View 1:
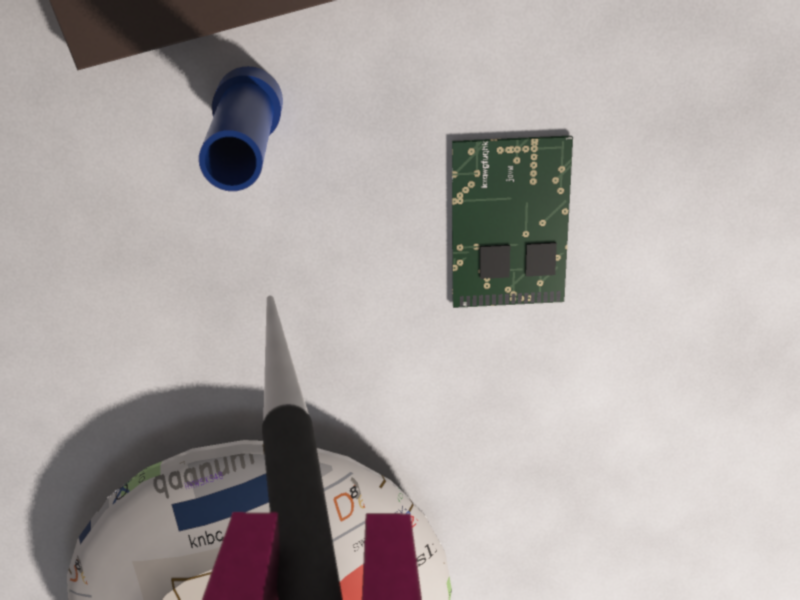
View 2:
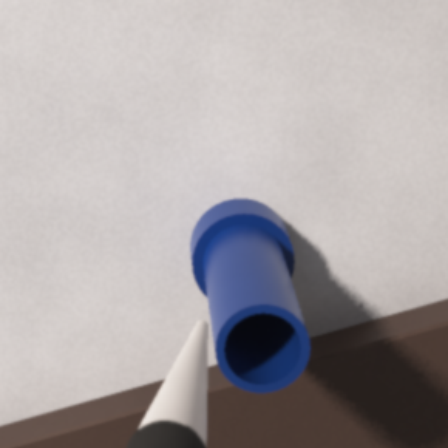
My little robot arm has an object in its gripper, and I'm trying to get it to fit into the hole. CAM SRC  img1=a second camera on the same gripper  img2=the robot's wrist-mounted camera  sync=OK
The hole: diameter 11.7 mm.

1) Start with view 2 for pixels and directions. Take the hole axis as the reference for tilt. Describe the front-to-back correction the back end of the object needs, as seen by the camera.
Leaning away from the camera

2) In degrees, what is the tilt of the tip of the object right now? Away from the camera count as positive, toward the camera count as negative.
+3°

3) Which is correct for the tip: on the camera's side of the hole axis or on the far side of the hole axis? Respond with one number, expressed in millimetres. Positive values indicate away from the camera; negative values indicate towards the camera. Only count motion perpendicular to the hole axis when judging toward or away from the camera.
-18.5

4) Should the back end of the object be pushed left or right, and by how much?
Right, 6°

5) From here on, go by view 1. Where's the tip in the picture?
(270, 298)

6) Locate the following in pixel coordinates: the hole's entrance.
(230, 161)

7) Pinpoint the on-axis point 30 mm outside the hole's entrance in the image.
(216, 208)

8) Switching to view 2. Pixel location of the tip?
(202, 325)

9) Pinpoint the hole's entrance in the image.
(262, 349)

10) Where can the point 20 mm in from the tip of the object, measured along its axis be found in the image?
(188, 378)

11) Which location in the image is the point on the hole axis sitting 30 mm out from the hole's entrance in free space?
(280, 428)

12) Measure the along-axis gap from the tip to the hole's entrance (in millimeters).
36.2 mm

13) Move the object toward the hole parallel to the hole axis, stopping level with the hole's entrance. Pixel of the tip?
(192, 243)

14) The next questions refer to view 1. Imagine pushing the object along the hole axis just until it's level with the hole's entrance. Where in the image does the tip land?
(279, 231)
